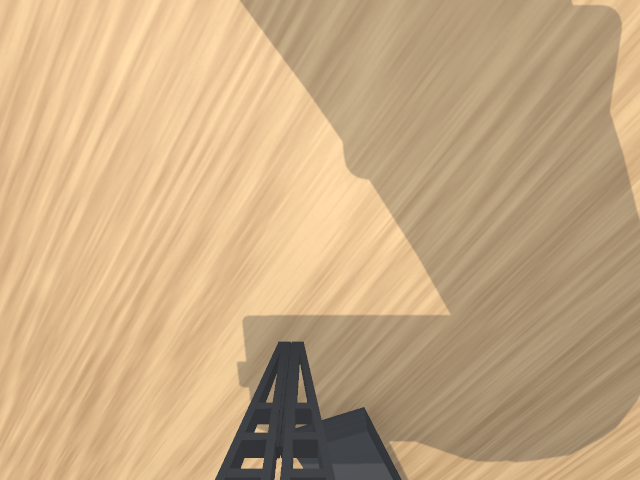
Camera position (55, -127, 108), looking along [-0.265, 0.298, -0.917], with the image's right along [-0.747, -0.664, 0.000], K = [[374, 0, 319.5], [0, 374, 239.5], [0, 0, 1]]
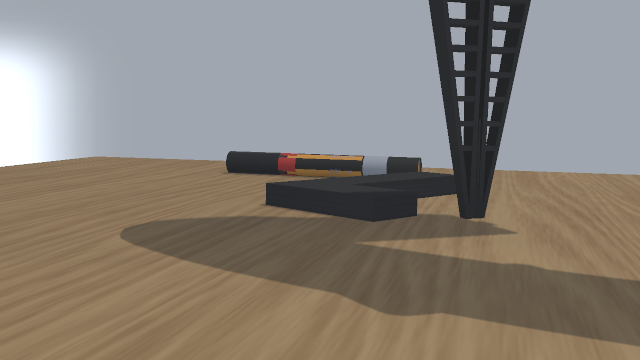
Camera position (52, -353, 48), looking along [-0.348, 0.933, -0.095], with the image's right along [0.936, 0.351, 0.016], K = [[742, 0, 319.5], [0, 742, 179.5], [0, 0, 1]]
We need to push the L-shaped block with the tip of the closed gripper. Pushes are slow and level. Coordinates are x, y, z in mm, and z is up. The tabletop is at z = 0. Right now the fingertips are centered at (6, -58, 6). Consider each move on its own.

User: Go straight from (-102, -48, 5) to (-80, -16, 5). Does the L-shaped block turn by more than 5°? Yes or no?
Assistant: No

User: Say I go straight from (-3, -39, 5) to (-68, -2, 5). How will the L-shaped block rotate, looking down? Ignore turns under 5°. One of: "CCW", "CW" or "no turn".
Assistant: CW

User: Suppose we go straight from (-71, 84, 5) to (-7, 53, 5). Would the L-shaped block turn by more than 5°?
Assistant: Yes

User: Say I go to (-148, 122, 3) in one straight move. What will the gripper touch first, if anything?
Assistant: The L-shaped block

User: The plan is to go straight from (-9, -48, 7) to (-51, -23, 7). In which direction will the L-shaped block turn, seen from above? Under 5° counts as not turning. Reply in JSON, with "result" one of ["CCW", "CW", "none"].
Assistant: {"result": "CW"}

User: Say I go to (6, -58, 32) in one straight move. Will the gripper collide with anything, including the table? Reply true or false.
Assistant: false
